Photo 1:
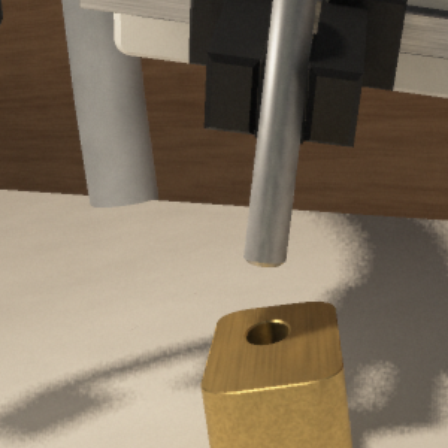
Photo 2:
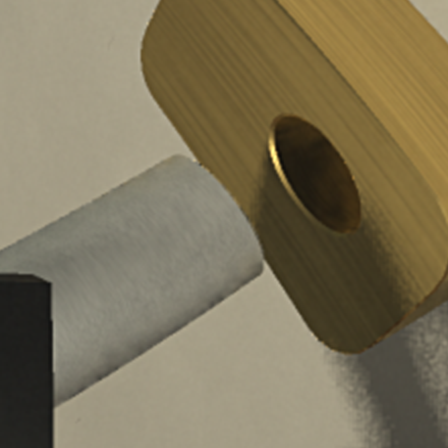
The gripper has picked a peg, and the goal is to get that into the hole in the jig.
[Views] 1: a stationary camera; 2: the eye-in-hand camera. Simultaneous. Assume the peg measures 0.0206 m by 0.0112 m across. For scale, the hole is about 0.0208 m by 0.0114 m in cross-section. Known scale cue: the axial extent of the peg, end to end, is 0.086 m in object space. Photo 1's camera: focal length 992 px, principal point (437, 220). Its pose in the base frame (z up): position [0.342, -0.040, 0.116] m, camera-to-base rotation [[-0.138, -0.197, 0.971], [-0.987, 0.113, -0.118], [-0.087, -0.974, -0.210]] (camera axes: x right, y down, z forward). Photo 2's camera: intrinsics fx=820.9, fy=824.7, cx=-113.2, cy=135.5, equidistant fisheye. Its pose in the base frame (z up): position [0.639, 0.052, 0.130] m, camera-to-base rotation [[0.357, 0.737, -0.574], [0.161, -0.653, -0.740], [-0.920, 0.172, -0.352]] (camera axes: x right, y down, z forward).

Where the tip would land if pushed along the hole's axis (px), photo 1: (273, 331)
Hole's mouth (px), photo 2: (313, 174)
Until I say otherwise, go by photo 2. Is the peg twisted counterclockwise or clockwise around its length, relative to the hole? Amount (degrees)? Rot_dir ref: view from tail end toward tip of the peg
2° clockwise
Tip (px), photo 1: (264, 263)
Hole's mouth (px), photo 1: (267, 332)
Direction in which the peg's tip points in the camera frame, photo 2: [0.88, -0.41, 0.24]
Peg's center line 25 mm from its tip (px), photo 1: (275, 169)
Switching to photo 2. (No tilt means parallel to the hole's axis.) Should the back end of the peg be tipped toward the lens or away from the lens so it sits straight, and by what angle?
Toward the lens, 9°
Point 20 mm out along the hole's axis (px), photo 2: (221, 204)
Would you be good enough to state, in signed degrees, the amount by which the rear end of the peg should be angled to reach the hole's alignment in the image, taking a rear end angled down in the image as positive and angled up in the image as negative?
-12°
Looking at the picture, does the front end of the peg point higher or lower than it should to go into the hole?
higher
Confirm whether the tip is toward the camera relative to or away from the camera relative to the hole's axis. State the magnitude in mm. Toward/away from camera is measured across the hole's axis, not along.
1.3 mm away
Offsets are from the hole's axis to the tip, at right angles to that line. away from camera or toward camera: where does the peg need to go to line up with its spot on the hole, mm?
toward camera, 1.3 mm
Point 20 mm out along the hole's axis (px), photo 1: (258, 260)
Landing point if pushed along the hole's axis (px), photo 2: (309, 181)
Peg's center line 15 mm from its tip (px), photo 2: (136, 263)
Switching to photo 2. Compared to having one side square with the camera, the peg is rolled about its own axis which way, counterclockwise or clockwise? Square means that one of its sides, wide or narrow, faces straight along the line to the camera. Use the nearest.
Counterclockwise
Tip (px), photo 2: (221, 210)
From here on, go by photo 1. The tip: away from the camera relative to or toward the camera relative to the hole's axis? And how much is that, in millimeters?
0.0 mm
